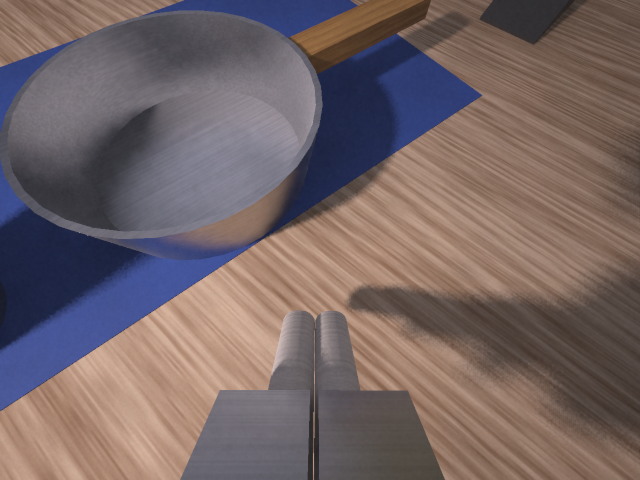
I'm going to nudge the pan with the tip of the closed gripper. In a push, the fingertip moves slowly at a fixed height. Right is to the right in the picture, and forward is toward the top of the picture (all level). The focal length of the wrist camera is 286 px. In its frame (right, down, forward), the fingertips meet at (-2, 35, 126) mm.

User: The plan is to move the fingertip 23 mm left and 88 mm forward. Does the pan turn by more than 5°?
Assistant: Yes

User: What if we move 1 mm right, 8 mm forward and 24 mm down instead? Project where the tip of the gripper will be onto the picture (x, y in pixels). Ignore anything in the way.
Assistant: (316, 311)

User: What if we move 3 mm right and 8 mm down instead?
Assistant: (320, 322)
